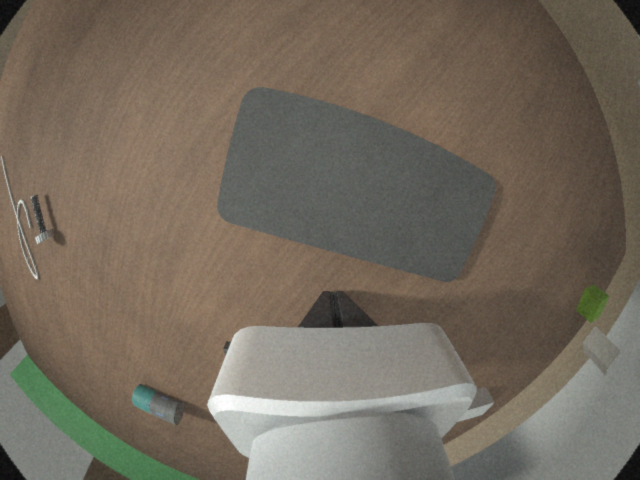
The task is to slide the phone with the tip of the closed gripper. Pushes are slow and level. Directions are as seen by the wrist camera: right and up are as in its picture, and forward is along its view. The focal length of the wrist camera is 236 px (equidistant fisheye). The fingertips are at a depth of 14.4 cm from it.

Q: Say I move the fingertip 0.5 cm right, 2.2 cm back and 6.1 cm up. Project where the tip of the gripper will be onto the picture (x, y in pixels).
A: (345, 197)

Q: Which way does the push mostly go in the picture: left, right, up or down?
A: up

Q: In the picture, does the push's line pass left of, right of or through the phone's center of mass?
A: Left of it

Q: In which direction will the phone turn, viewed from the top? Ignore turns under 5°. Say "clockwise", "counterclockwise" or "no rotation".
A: clockwise
